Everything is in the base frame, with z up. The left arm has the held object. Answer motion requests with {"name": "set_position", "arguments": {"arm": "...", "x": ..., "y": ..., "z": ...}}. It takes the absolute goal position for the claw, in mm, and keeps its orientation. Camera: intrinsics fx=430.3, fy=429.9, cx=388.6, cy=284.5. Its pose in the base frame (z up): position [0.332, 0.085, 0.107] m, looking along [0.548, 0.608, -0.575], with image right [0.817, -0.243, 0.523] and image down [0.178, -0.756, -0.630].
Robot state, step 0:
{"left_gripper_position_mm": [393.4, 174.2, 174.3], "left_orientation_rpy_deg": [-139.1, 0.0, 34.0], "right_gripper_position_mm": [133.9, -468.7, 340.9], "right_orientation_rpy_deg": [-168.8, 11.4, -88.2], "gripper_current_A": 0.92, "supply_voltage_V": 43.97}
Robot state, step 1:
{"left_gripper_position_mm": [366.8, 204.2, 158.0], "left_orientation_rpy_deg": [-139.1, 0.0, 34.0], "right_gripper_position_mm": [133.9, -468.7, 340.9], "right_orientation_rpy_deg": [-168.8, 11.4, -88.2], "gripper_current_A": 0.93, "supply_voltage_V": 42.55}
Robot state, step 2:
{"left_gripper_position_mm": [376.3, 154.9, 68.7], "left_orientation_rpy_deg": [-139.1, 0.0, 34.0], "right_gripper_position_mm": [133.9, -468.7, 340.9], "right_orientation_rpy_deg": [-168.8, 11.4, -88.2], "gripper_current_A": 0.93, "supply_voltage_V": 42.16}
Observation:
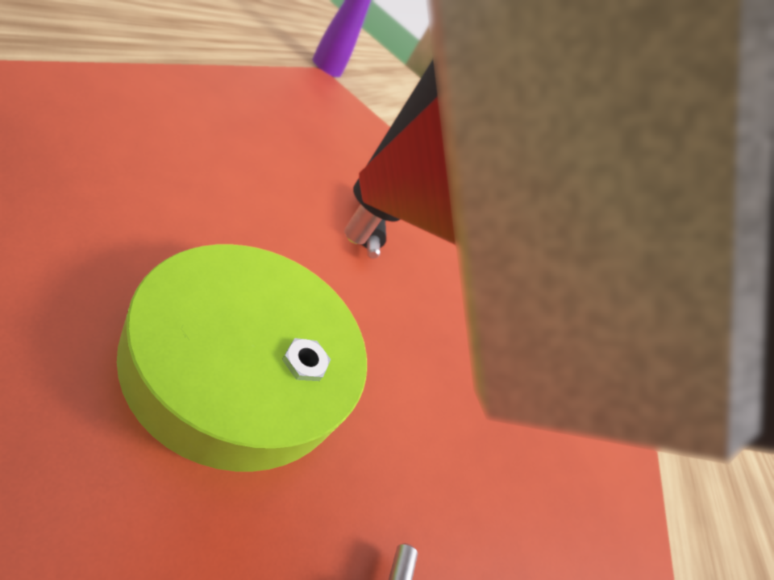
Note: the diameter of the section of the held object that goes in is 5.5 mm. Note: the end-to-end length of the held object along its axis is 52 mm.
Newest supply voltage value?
42.16 V

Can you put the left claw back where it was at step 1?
{"name": "set_position", "arguments": {"arm": "left", "x": 366.8, "y": 204.2, "z": 158.0}}

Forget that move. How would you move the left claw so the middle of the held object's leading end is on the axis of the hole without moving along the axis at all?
{"name": "set_position", "arguments": {"arm": "left", "x": 381.3, "y": 147.3, "z": 68.7}}
